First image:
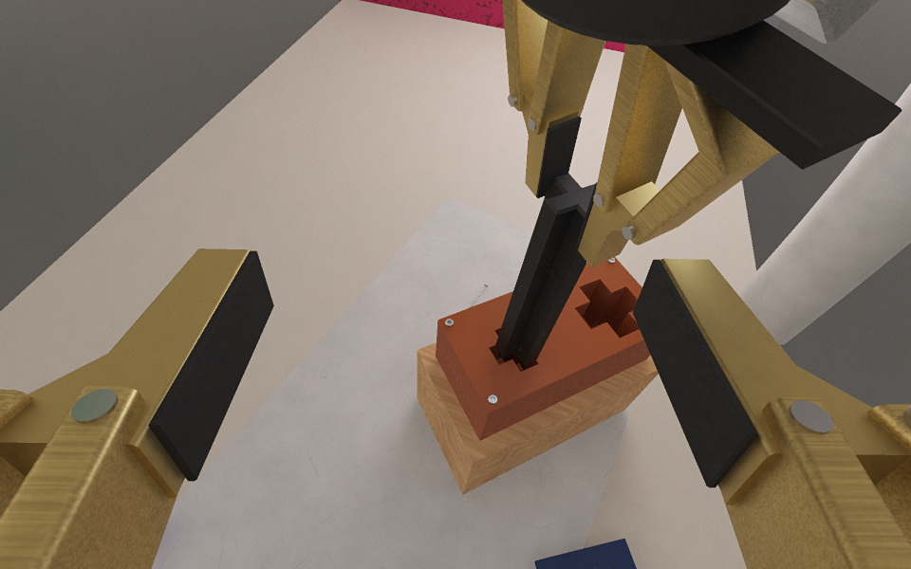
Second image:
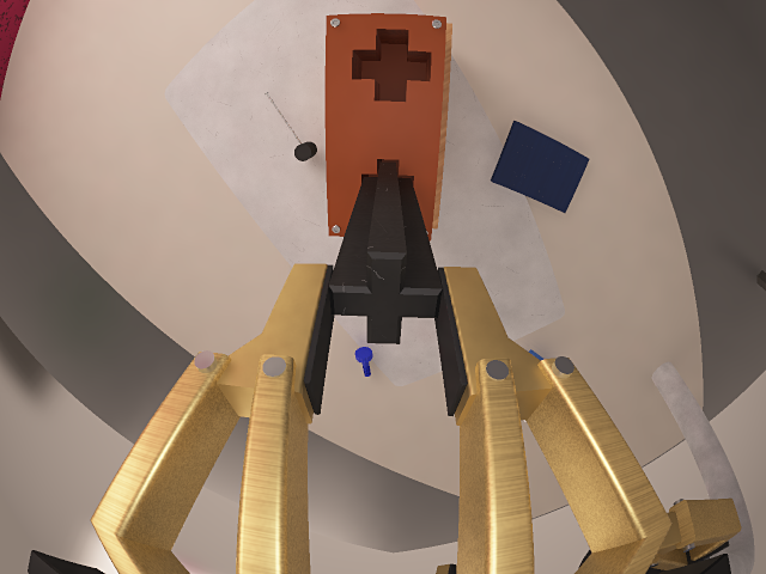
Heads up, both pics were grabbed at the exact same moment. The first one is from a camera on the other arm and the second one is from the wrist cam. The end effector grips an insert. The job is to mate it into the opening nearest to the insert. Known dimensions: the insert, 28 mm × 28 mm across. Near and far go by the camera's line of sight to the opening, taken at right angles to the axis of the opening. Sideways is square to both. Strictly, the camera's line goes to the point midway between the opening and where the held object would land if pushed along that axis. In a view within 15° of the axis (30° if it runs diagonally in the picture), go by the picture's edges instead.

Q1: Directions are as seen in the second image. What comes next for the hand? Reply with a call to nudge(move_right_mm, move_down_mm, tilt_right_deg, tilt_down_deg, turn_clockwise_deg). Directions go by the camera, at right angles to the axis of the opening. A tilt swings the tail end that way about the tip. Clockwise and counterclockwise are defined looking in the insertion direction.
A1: nudge(0.0, 1.0, -2, 0, 0)
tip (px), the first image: x=518, y=344
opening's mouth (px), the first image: x=516, y=346
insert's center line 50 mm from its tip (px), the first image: x=536, y=299
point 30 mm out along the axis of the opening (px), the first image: x=525, y=320
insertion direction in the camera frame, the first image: [-0.07, 0.60, 0.79]
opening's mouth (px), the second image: x=387, y=184
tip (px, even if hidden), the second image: x=387, y=184
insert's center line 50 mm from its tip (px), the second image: x=386, y=209
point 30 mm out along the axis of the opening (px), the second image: x=384, y=198
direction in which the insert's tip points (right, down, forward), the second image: [0.01, -0.53, 0.85]
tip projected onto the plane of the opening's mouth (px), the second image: x=387, y=183
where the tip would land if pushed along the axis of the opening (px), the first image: x=517, y=346
